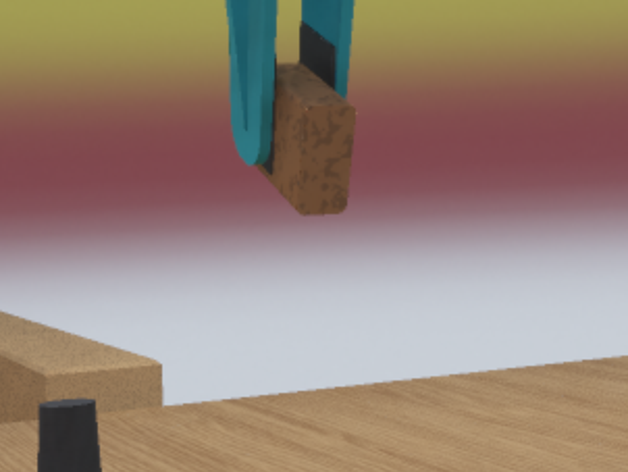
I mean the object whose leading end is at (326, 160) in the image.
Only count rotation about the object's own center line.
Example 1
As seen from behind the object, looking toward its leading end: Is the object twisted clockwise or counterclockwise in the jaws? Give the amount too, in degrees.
counterclockwise, 5 degrees
